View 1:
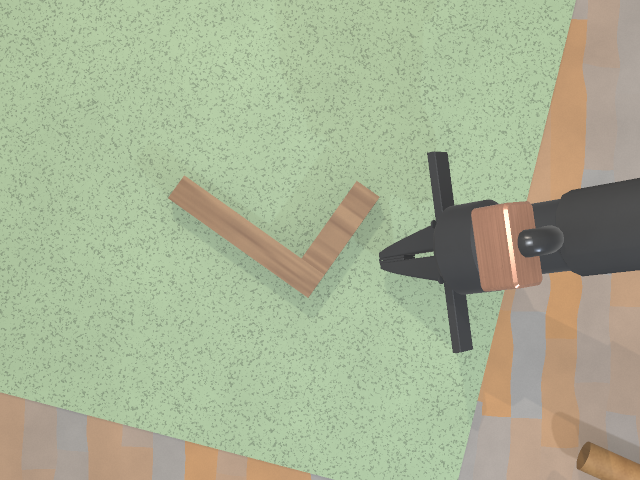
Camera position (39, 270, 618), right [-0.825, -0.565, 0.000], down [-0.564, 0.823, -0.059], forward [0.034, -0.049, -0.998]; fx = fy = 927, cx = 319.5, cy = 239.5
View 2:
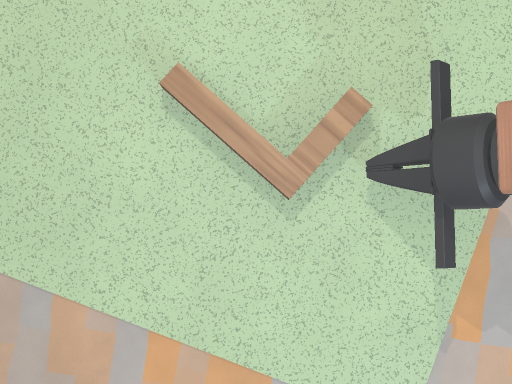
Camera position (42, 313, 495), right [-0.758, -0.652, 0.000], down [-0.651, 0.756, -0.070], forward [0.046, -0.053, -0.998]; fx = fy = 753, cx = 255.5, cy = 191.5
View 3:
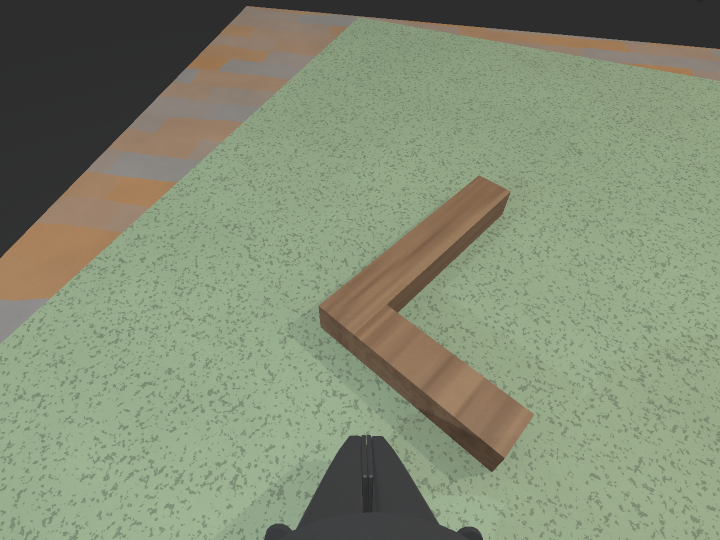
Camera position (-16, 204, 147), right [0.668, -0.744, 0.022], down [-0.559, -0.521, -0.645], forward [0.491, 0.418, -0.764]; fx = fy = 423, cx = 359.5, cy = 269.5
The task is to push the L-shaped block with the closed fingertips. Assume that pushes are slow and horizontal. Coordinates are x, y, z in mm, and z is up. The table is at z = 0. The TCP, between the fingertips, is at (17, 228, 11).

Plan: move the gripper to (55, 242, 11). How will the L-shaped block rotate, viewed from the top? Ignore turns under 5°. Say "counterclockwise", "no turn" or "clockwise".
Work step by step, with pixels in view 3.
The push goes from (365, 454) to (405, 347).
In view 3, it goes mostly up.
The center of mass is at (427, 292). Projected to the push's height, it's at (428, 287).
The push's line passes through the center of mass.
Pushing up, through the center of mass, slides it with almost no turn.
Answer: no turn

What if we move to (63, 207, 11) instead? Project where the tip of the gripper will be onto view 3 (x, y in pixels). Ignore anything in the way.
(499, 393)

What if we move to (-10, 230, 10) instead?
(294, 524)
